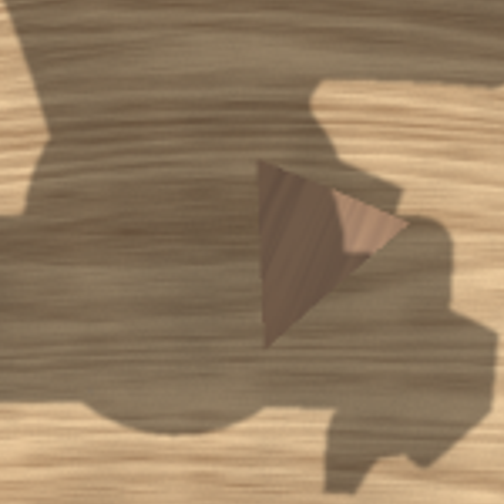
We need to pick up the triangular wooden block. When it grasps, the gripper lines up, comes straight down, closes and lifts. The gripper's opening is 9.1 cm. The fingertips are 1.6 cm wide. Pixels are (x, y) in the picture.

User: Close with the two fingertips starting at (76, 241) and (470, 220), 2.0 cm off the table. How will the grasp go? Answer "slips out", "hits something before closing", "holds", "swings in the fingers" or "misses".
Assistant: holds
